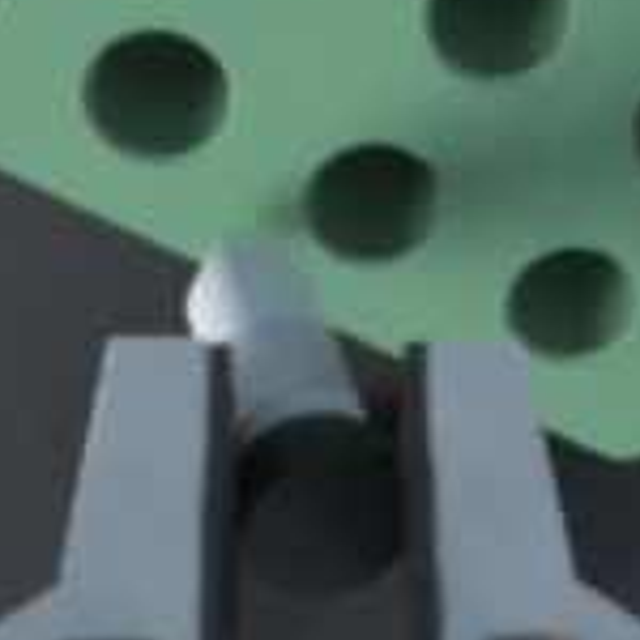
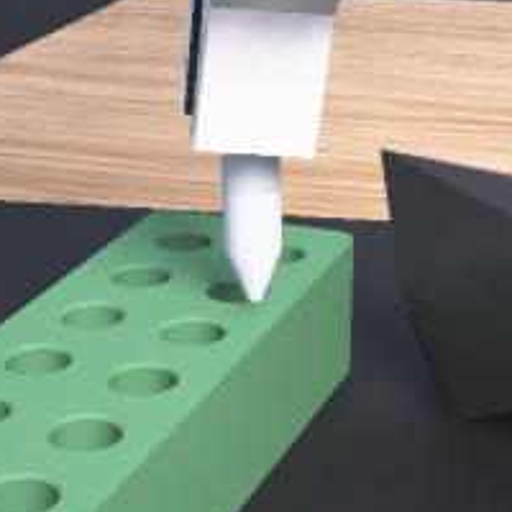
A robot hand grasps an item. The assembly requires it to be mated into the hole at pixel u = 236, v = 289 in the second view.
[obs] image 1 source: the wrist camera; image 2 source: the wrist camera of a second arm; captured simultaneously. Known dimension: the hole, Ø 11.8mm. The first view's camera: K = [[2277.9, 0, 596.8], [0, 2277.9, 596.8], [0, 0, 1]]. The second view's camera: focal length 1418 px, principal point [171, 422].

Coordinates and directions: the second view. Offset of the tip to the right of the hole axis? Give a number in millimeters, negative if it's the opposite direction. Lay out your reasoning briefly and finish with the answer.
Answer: Tip at [254, 299], hole at [236, 289]
Gap along the axis ≈ 3.0 mm
Pushed straight in, it lands at [254, 314]
Its miss has a component of 18.1 px to the right
Scale that way ≈ 5.21 px/mm
Offset = 18.1 / 5.21 = 3.5 mm
Answer: 3.5
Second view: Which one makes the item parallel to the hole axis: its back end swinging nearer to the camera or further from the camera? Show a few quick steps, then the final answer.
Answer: Tip at [254, 299]
20 mm back along its center line: [251, 192]
If it were straight, that would be at [254, 197]
The difference has a component of 7.0 px further from the camera
At about 1.83 px/mm, that's 7.0 / 1.83 = 3.8 mm
Its back end leans asin(3.8 / 20) = 11° that way, so its tip points nearer to the camera
Answer: Nearer
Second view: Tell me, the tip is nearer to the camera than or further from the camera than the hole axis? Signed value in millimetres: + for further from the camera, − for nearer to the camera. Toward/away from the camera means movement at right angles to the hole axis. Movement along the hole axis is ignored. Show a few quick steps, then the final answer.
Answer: The second view: tip at [254, 299], hole at [236, 289]
The first view: tip at [233, 243], hole at [376, 206]
Let g be the gap along the axis, d the offset away from the second view's camera, and s the offset to the right in the second view
s ≈ 3.5 mm
In the second view it looks -2.0 mm out along the axis: 0.92 g + 0.39 d = -2.0
In the first view it looks -12.6 mm across the axis (right is positive): 0.99 d - 0.16 s = -12.6
Solving: g = 3.0 mm, d = -12.2 mm
Answer: -12.2
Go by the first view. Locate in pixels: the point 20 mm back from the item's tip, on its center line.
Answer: [276, 370]
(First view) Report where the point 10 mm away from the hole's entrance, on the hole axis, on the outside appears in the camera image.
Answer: [379, 266]
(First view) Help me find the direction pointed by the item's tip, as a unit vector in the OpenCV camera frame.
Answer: [-0.29, -0.63, 0.72]
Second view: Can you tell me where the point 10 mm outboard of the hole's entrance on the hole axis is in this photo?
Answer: [235, 241]
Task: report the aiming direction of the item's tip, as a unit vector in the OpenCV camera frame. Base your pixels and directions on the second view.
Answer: [0.05, 0.95, 0.29]
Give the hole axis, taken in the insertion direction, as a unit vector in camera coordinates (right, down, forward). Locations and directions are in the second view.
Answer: [0.03, 0.88, 0.47]
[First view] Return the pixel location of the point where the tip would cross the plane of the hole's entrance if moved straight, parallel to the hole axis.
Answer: [233, 225]
